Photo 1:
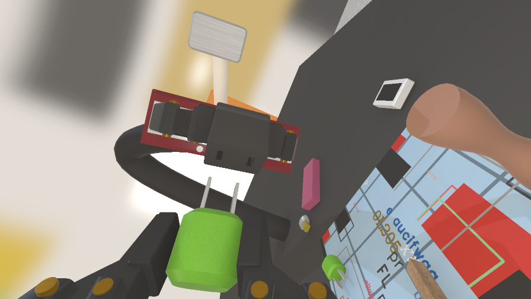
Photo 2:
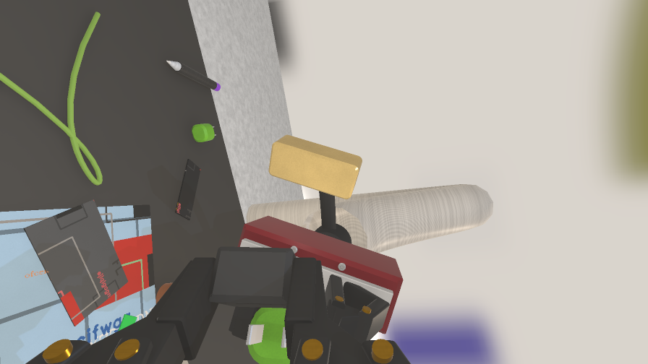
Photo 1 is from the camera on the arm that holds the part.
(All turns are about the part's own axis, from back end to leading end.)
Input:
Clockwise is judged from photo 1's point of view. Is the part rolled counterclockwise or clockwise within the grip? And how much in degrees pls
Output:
15 degrees clockwise
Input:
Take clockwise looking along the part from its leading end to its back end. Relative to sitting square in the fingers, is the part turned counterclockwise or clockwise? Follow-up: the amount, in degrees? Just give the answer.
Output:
15 degrees counterclockwise
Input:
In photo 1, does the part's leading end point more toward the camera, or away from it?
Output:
away
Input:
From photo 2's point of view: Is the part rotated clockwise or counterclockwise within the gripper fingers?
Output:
counterclockwise
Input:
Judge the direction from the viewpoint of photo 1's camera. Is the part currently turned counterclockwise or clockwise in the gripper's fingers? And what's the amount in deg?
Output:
15 degrees clockwise
